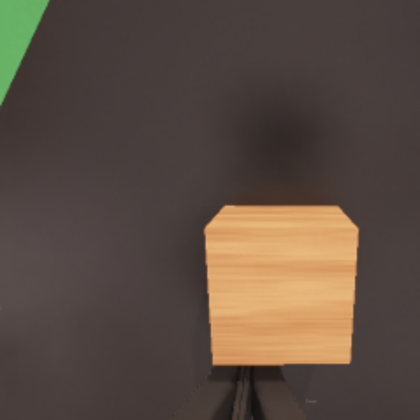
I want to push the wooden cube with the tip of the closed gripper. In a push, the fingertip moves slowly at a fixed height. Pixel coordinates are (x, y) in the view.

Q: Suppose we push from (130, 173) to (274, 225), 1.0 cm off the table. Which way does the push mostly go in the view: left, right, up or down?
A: right

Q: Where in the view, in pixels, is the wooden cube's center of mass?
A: (281, 277)

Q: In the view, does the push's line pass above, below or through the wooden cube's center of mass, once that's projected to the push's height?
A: Above it

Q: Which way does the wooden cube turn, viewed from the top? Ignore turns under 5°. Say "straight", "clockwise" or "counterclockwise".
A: clockwise
